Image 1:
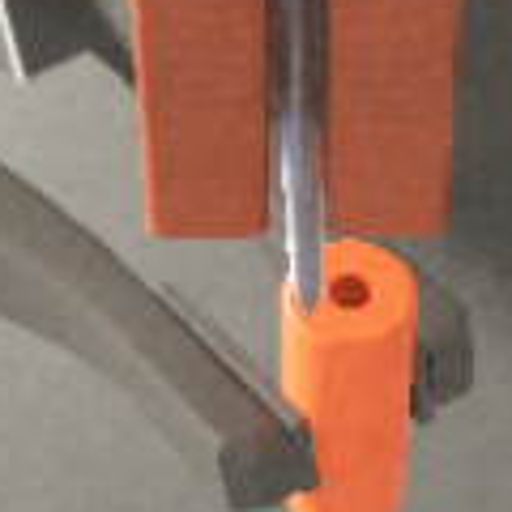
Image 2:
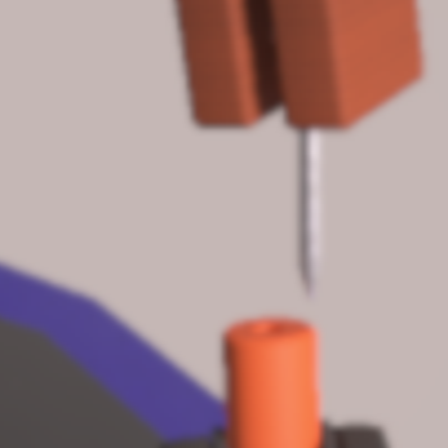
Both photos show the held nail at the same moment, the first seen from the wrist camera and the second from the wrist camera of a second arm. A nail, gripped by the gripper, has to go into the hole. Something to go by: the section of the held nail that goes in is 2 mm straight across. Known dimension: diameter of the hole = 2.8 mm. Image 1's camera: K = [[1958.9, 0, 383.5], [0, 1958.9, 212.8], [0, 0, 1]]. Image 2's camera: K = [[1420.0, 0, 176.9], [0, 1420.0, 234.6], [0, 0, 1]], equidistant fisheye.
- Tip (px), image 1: (310, 315)
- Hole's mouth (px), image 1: (350, 291)
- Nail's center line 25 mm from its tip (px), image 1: (294, 31)
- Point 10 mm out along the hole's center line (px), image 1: (353, 190)
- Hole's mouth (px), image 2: (268, 328)
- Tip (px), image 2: (310, 298)
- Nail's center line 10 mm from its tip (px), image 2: (310, 185)
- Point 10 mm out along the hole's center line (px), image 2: (263, 214)
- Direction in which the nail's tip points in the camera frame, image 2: [0.02, 0.98, 0.19]
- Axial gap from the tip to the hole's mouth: 0.21 cm
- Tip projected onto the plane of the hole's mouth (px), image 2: (311, 321)
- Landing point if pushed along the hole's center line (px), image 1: (310, 335)
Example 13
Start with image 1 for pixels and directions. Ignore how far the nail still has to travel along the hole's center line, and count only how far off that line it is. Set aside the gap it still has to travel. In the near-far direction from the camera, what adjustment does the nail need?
Move it farther from the camera.
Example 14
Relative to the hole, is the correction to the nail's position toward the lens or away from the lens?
Away from the lens
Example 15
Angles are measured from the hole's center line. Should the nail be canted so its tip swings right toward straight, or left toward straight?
Left
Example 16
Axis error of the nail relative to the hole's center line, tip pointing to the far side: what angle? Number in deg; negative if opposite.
1
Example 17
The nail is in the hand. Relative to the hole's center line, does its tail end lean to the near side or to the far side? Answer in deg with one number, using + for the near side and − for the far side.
1
